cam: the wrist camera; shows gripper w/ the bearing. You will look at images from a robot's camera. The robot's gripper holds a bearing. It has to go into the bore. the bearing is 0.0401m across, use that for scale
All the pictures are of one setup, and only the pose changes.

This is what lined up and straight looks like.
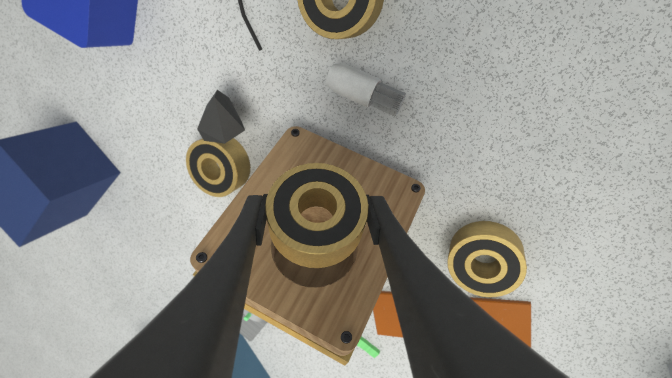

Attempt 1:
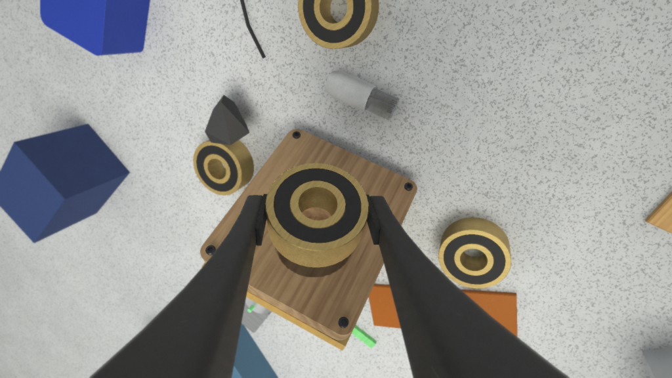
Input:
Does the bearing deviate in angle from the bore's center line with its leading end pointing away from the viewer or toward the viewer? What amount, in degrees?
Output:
Toward, 4°
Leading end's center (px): (315, 222)
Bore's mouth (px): (314, 238)

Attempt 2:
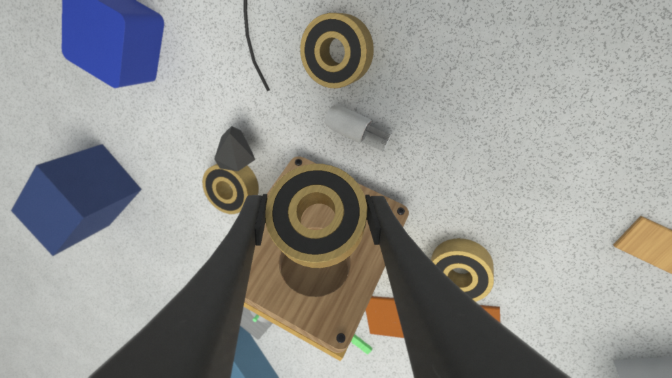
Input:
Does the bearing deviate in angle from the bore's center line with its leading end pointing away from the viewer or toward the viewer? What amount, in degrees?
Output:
Away, 11°
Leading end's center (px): (318, 220)
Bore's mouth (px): (315, 260)
